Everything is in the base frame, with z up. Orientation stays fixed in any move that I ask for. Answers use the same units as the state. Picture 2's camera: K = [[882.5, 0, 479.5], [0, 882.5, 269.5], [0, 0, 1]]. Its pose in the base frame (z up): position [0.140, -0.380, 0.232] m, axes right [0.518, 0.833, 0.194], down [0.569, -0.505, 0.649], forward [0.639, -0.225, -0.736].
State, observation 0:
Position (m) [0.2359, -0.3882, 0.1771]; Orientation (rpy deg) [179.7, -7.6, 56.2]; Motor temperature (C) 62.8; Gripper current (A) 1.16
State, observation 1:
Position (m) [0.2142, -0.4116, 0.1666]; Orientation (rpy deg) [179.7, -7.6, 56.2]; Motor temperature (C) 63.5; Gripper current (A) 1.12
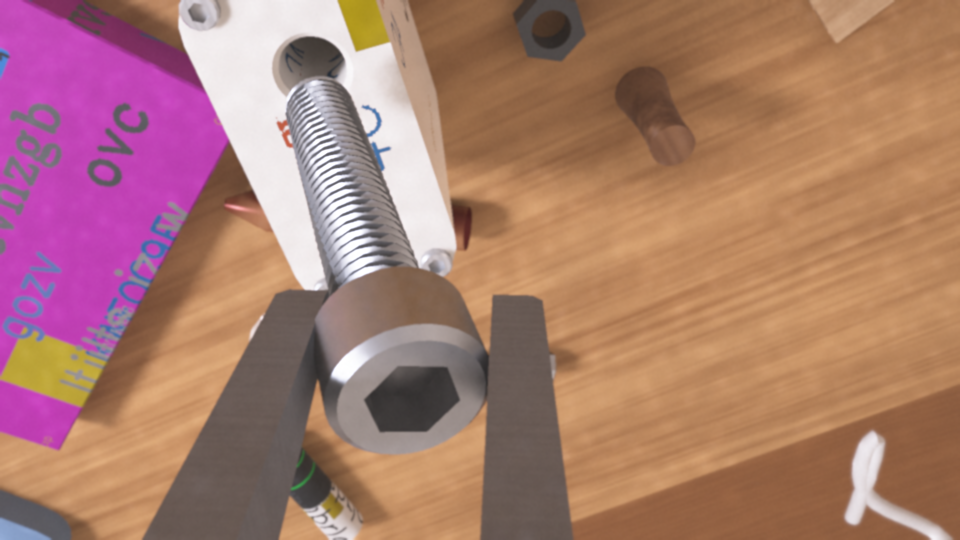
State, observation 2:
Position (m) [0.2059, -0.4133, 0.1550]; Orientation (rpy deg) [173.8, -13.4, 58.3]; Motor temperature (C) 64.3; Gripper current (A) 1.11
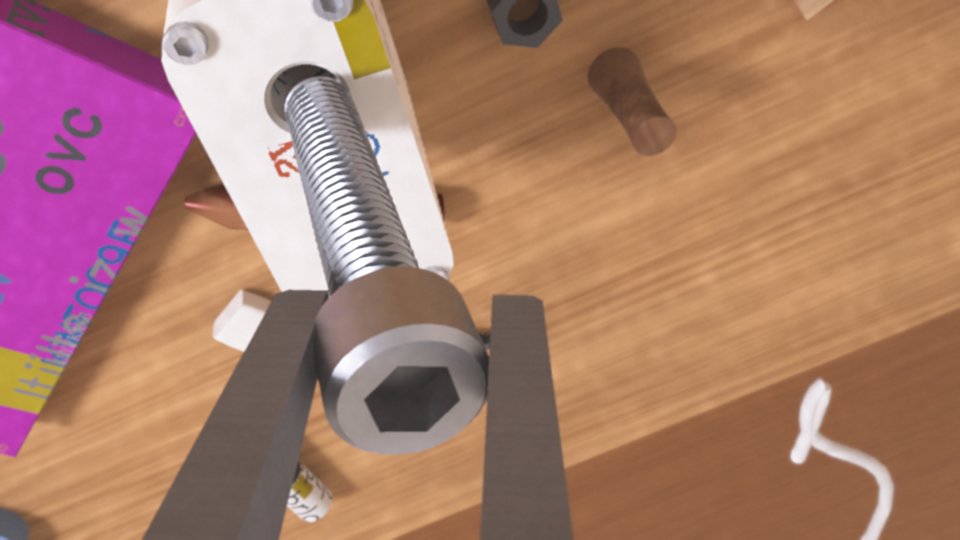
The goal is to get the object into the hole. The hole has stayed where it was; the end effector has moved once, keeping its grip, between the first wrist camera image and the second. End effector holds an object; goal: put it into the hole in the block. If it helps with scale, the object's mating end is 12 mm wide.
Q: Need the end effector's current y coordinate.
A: -0.4133 m
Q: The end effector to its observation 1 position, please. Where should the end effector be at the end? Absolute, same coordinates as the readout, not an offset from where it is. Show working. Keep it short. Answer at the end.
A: Now at [0.2059, -0.4133, 0.1550]
Move by [0.0083, 0.0017, 0.0116]
x: 0.2059 + 0.0083 = 0.2142
y: -0.4133 + 0.0017 = -0.4116
z: 0.1550 + 0.0116 = 0.1666
So: [0.2142, -0.4116, 0.1666]
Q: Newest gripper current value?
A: 1.11 A
